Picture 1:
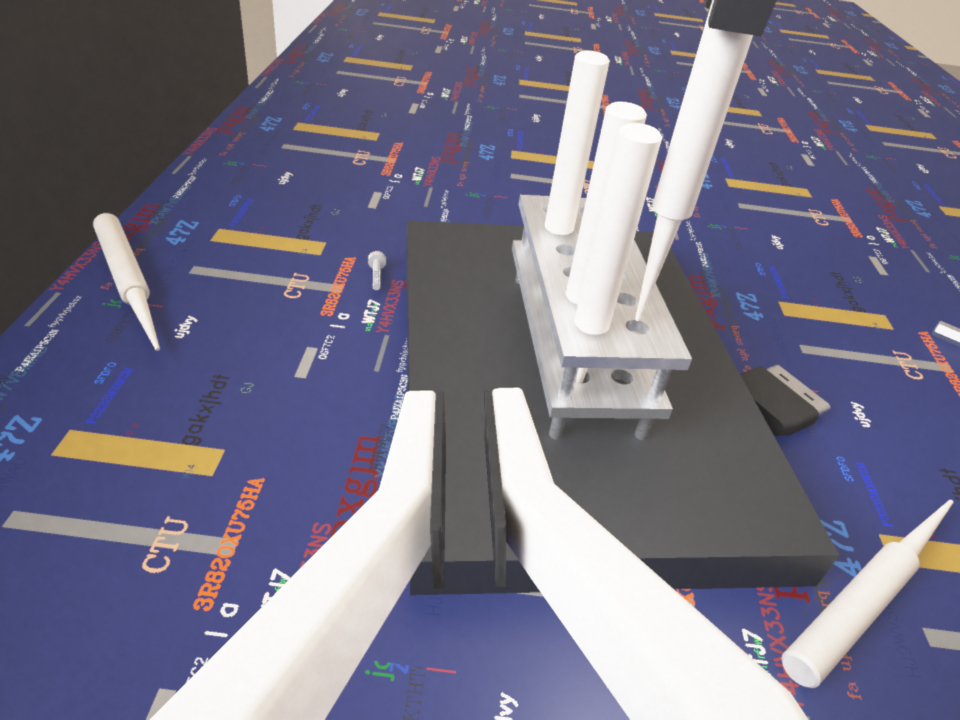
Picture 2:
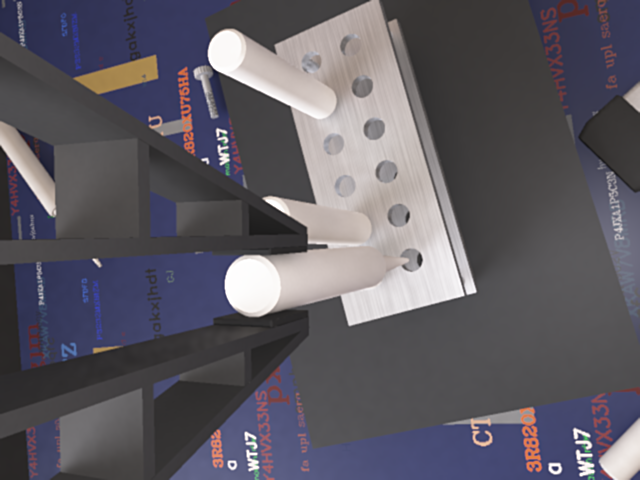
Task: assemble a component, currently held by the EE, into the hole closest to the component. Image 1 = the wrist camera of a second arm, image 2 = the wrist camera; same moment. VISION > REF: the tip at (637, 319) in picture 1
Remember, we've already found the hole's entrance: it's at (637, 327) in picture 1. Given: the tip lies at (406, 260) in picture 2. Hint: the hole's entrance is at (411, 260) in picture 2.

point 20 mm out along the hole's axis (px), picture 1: (651, 280)
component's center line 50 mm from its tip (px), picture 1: (677, 193)
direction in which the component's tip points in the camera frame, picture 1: [-0.09, 0.74, 0.67]
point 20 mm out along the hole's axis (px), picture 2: (395, 260)
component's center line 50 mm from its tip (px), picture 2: (359, 267)
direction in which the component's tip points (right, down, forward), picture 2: [0.39, -0.02, 0.92]
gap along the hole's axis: 3 mm
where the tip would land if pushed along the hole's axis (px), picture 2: (409, 260)
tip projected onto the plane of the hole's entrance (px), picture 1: (635, 326)

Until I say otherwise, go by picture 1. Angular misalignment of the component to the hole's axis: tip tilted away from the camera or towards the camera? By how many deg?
away, 2°

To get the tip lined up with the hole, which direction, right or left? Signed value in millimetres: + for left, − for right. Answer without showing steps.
-1

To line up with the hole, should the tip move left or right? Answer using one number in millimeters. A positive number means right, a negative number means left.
1

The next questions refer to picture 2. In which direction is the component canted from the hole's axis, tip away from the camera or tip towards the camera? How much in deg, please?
0°
